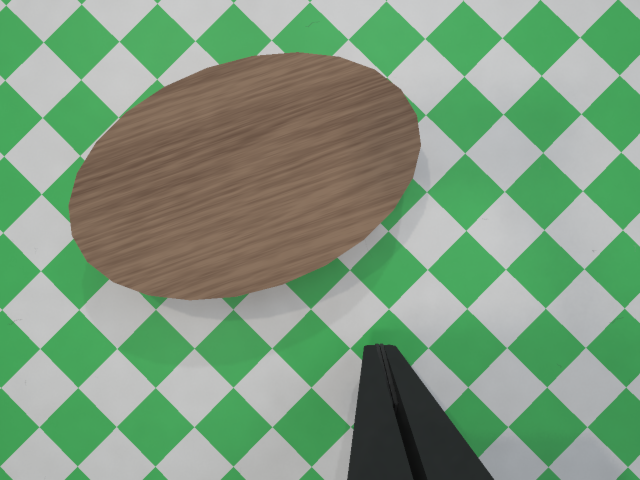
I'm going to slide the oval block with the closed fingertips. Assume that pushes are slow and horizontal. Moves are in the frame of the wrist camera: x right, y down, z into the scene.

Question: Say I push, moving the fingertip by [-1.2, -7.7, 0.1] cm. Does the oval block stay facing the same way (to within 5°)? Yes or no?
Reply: No

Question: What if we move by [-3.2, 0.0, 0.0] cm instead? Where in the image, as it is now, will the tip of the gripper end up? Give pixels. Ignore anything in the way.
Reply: [288, 351]

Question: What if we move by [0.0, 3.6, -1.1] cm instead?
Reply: [385, 476]

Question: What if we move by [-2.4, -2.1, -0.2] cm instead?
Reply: [312, 294]
